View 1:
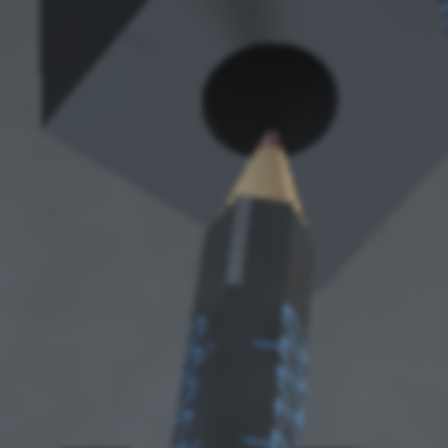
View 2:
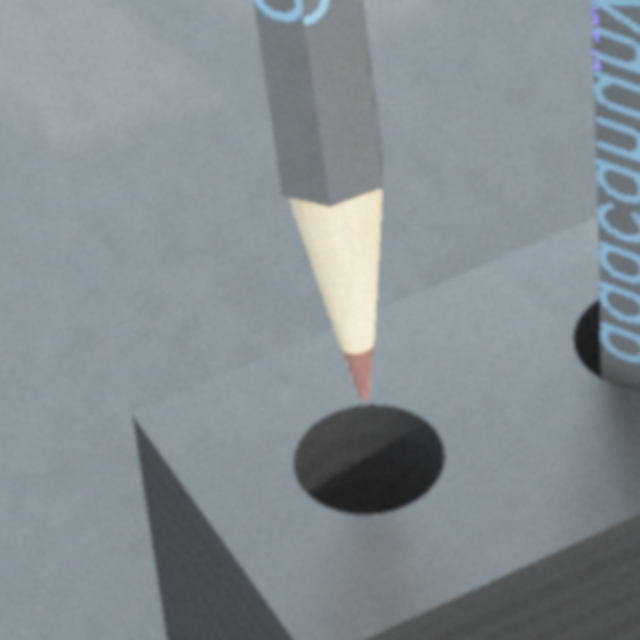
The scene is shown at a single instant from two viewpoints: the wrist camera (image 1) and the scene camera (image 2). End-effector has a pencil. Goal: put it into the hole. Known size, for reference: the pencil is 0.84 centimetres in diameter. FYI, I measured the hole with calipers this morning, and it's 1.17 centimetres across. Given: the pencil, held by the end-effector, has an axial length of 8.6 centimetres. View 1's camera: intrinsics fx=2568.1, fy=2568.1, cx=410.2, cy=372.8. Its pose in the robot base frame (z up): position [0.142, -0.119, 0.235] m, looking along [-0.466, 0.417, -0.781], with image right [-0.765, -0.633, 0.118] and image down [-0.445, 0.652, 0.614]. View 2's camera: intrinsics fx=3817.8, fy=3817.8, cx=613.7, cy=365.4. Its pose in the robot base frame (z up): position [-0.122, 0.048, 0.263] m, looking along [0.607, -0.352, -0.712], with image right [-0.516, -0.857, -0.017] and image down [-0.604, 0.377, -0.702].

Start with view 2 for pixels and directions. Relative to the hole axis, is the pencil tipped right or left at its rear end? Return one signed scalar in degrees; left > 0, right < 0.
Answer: 2
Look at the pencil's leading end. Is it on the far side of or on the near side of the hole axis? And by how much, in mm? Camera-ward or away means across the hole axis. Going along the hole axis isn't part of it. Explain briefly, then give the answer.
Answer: View 2: leading end at (364, 396), hole at (369, 459)
View 1: leading end at (271, 134), hole at (270, 101)
Let g be the gap along the axis, d the offset away from view 2's camera, and s the offset to the right in view 2
s ≈ 0.0 mm
In view 2 it looks 4.7 mm out along the axis: 0.69 g + 0.73 d = 4.7
In view 1 it looks 2.7 mm out along the axis: 0.53 g - 0.79 d - 0.3 s = 2.7
Solving: g = 6.1 mm, d = 0.7 mm
Answer: far side, 0.7 mm
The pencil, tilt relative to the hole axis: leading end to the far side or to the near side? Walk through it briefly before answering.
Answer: If it were straight, the pencil would be seen about 44° from end-on
It's seen about 55° from end-on
Its rear end leans 55 - 44 = 11° to the far side, so its leading end points to the near side
Answer: near side
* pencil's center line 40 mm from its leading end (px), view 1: (244, 373)
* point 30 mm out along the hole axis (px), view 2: (343, 170)
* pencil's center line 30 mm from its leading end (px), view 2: (316, 53)
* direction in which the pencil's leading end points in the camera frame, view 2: [0.08, 0.82, 0.57]
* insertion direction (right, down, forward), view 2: [0.02, 0.70, 0.71]
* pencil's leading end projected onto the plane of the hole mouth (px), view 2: (369, 451)
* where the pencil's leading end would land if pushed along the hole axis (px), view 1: (266, 95)
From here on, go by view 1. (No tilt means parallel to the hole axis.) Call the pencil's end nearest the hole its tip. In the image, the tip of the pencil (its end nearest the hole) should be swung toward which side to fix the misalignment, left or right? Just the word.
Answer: left
